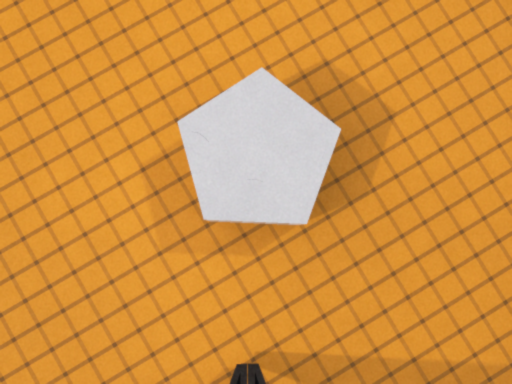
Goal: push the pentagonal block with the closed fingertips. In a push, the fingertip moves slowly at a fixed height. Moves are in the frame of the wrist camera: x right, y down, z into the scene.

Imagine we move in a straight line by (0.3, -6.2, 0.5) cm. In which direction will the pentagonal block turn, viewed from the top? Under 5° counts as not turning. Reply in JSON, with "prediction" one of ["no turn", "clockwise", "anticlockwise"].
{"prediction": "no turn"}
